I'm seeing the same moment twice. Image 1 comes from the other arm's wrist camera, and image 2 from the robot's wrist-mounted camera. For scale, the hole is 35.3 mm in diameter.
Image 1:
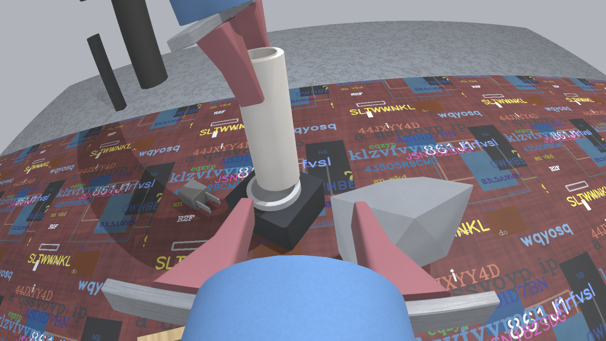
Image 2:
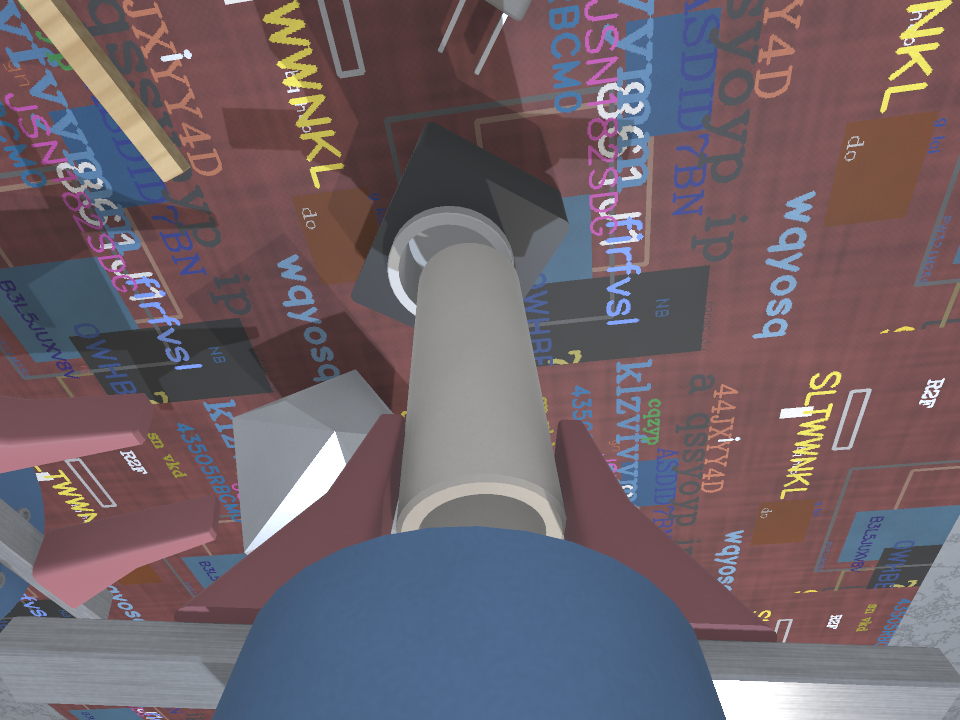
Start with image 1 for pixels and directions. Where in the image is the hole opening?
(272, 185)

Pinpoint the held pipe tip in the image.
(278, 176)

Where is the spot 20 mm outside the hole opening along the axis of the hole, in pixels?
(268, 166)

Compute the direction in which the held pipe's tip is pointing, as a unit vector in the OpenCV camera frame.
[0.10, 0.79, 0.61]

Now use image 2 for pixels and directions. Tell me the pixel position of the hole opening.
(450, 274)

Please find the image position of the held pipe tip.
(469, 289)

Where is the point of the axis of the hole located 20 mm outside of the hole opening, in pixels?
(446, 304)

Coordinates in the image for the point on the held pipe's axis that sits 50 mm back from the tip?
(474, 383)

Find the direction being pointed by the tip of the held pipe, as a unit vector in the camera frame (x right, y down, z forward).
[-0.04, -0.60, 0.80]

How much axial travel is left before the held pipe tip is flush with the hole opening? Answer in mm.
3.4 mm

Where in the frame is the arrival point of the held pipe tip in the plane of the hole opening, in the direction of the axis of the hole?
(469, 284)

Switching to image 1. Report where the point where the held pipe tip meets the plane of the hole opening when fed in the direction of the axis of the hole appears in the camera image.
(278, 179)

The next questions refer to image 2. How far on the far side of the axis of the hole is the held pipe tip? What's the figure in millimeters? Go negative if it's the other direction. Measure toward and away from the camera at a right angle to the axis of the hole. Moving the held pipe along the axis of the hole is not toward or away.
3.2

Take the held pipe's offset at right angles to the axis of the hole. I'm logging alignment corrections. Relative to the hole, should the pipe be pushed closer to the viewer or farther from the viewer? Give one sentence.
It should be pushed closer to the viewer.

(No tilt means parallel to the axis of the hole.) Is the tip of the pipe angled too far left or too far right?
Too far left

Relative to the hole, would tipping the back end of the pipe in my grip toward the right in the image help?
No

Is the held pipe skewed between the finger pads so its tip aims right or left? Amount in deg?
left, 4°
